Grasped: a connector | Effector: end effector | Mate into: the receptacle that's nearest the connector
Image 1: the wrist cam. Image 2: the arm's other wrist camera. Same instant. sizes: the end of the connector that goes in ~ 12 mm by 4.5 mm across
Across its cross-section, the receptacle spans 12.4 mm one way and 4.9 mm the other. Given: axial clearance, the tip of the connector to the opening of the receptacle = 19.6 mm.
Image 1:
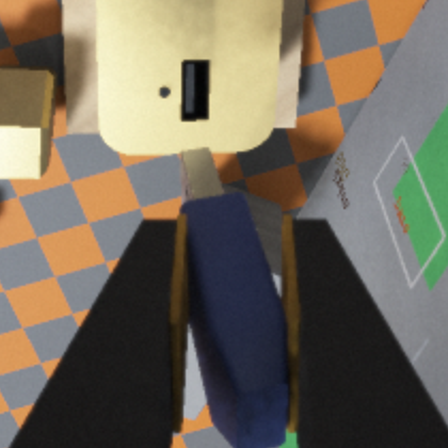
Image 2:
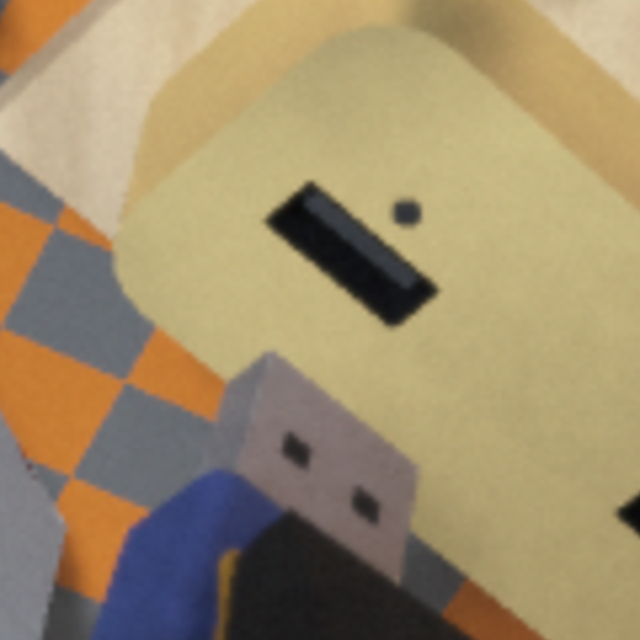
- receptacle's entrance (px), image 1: (195, 90)
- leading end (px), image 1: (195, 179)
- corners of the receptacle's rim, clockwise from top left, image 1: (181, 59), (210, 59), (208, 120), (180, 121)
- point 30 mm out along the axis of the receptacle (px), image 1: (207, 218)
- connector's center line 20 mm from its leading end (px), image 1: (225, 286)
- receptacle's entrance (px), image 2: (352, 256)
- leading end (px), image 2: (323, 424)
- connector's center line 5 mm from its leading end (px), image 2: (308, 487)
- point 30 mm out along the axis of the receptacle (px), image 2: (326, 583)
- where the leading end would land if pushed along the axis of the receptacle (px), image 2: (341, 228)
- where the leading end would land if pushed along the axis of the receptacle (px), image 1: (188, 101)
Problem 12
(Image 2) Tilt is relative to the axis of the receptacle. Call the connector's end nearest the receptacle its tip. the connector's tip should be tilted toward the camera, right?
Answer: no
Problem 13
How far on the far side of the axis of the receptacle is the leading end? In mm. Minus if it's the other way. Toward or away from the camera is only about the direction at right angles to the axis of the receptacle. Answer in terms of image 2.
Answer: -2.1
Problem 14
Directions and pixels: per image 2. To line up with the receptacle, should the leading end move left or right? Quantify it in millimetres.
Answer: 0.9 mm right
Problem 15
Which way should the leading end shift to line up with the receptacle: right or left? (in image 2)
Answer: right
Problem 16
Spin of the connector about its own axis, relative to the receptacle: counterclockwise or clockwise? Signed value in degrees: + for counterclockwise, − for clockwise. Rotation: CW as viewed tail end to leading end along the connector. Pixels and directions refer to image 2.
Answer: 2
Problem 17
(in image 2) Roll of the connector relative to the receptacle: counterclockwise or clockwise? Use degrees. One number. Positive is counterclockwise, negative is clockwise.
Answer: 2
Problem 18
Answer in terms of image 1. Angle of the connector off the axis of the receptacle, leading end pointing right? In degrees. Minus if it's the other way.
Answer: -8
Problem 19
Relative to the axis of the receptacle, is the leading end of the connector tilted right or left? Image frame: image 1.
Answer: left
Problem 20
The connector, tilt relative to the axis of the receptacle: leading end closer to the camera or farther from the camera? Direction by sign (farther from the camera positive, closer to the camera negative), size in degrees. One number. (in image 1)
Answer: -3
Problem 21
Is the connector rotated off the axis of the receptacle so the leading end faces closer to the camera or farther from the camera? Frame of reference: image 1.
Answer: closer
